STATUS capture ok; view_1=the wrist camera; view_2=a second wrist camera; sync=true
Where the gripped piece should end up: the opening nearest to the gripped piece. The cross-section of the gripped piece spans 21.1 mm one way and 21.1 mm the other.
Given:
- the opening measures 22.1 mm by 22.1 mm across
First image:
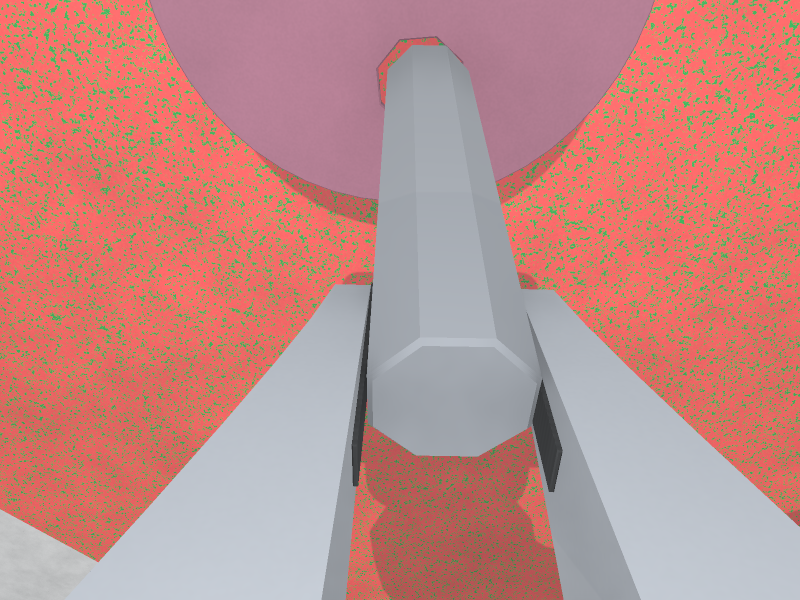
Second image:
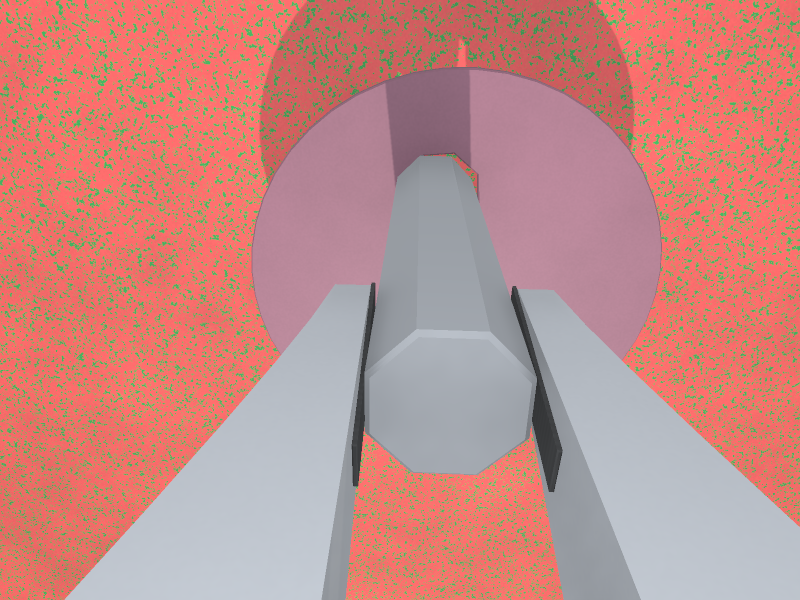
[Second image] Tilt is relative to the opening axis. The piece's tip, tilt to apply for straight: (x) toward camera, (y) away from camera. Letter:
x

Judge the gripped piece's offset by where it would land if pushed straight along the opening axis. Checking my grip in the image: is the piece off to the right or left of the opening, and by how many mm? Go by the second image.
Left, 2 mm

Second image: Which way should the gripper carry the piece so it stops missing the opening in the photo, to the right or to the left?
It should carry it to the right.
